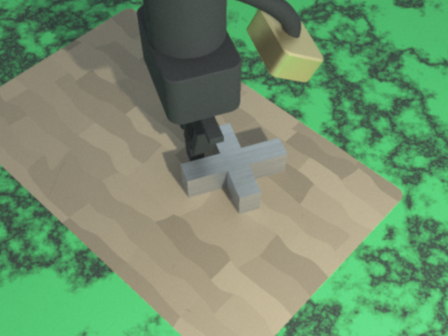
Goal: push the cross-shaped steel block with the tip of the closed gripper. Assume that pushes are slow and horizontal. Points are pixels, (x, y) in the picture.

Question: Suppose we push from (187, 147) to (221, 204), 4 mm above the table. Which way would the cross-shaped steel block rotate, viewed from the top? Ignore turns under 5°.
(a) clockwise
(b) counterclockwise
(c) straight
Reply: b
